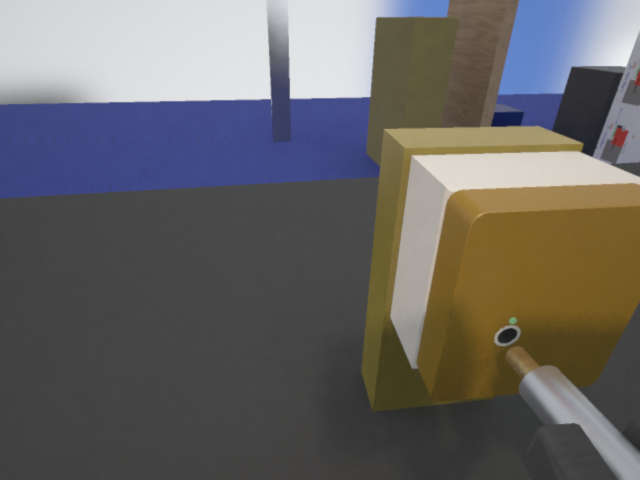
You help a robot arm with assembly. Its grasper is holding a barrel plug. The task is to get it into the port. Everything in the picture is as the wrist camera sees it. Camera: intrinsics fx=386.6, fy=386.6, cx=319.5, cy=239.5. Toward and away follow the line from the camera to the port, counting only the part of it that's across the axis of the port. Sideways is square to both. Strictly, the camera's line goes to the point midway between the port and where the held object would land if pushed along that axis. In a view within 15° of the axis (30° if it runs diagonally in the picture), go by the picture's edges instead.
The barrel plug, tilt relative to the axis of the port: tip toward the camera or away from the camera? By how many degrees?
1° away

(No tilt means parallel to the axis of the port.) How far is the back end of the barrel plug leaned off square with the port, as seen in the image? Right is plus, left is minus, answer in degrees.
4°

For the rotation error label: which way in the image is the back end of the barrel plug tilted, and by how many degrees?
Right, 4°

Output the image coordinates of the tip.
(512,352)

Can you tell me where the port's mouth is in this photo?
(507,335)

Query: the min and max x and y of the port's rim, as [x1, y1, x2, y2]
[497, 327, 517, 343]

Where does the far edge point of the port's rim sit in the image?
(511,341)

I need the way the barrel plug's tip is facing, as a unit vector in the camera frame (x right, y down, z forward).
[-0.17, -0.44, 0.88]

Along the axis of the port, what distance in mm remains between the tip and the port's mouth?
5.7 mm

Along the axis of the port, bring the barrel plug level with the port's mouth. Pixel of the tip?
(501,337)

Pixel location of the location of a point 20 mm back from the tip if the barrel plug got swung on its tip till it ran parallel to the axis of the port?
(560,416)
